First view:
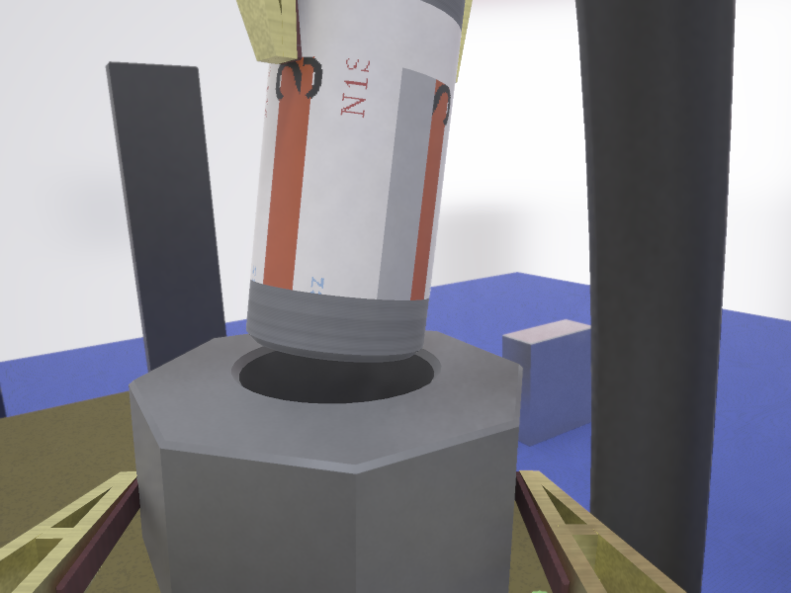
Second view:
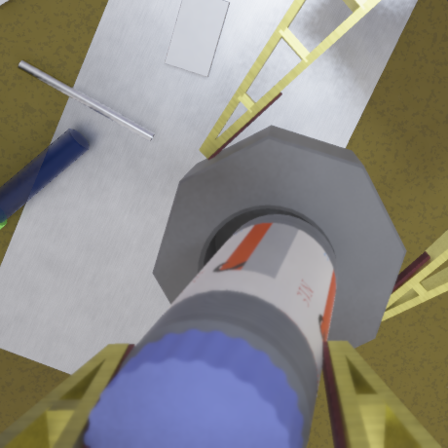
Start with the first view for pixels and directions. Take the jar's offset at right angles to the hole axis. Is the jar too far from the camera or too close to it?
Too close to the camera, by 5.9 mm.

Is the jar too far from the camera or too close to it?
Too close to the camera, by 5.9 mm.

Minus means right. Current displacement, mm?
0.6 mm

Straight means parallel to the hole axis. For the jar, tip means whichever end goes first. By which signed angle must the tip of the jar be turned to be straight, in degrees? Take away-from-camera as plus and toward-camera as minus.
+5.8°

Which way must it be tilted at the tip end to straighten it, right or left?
right
